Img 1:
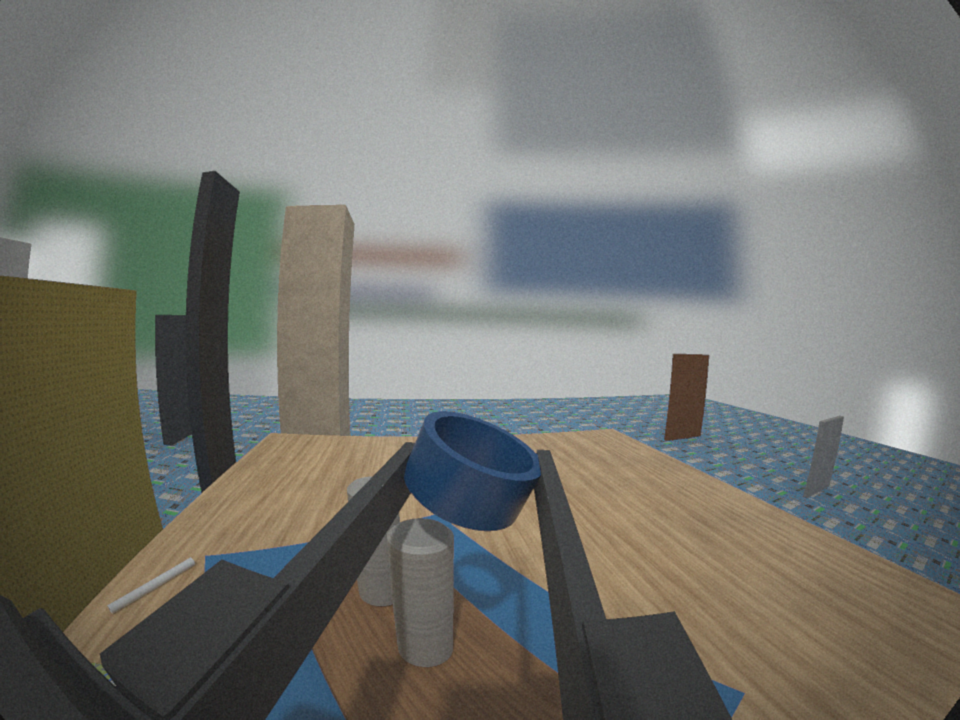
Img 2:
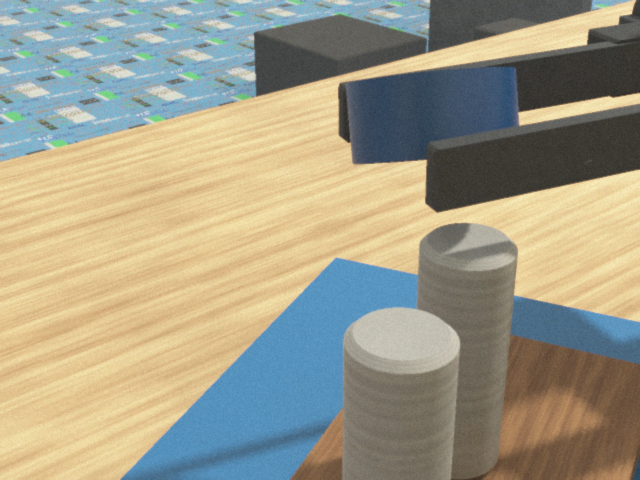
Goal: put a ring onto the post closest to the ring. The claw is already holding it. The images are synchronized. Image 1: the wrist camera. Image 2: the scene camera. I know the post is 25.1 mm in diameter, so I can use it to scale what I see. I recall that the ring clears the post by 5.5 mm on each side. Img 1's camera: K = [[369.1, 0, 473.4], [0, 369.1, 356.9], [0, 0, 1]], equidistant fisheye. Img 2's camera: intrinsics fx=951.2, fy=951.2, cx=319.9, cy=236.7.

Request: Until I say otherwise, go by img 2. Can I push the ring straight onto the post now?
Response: No. Swing the ring's top 7.5° to the right and 20.3° toward the viewer, pivoting on its leading end. Shift the ring 10 mm to the right and 12 mm toward the viewer. Then slide it straight on.
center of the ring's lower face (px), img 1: (462, 490)
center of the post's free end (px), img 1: (420, 531)
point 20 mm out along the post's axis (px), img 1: (419, 484)
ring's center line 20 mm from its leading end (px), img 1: (484, 444)
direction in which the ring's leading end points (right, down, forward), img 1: [-0.38, 0.91, 0.17]
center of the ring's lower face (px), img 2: (435, 157)
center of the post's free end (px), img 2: (468, 240)
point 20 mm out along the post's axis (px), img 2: (474, 167)
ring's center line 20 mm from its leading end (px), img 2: (430, 79)
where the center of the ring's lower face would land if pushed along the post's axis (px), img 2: (432, 219)
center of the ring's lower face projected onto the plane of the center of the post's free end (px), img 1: (461, 532)
